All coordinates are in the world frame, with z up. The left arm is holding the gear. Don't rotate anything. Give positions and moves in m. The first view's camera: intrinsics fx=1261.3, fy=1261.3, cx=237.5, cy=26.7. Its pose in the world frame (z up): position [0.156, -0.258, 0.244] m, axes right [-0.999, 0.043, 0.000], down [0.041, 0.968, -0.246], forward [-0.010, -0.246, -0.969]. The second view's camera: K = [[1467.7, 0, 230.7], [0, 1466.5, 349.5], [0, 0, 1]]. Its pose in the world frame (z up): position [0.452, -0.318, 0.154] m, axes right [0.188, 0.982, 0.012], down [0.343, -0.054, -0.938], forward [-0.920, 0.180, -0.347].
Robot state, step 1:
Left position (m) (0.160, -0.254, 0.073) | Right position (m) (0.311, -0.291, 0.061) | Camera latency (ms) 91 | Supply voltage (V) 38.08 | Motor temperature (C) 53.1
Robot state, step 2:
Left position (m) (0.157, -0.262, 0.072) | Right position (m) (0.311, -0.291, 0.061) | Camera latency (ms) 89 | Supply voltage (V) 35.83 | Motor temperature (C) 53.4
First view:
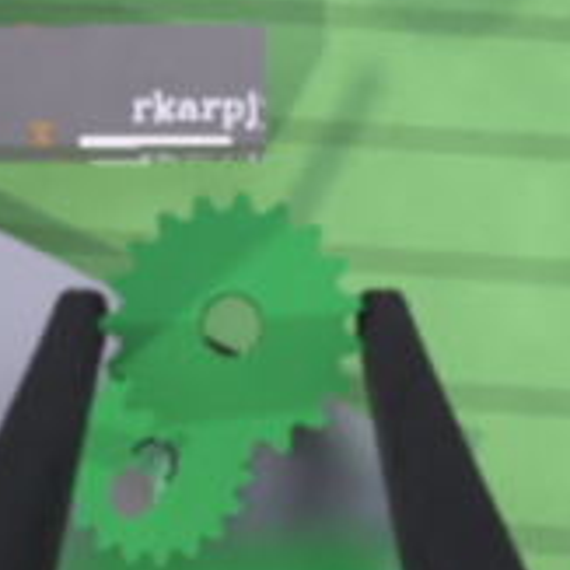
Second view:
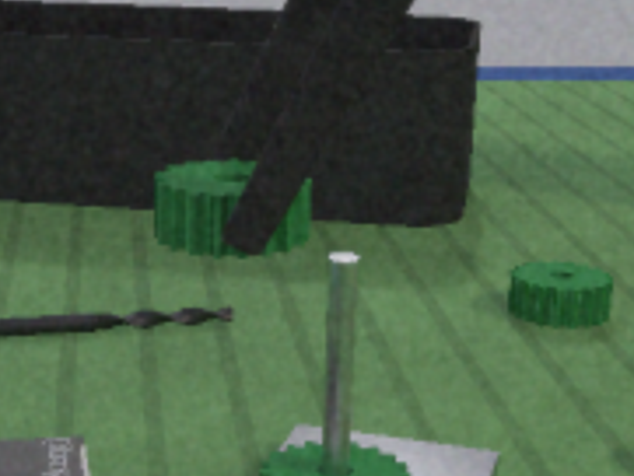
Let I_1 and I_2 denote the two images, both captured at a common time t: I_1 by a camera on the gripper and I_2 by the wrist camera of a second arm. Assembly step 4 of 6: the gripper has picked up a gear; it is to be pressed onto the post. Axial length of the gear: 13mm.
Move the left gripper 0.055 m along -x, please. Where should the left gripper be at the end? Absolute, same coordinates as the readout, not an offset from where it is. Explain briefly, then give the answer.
Now at (0.157, -0.262, 0.072)
Move by (-0.055, 0.000, 0.000)
x: 0.157 - 0.055 = 0.102
y: -0.262 + 0.000 = -0.262
z: 0.072 + 0.000 = 0.072
Answer: (0.102, -0.262, 0.072)
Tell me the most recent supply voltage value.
35.83 V
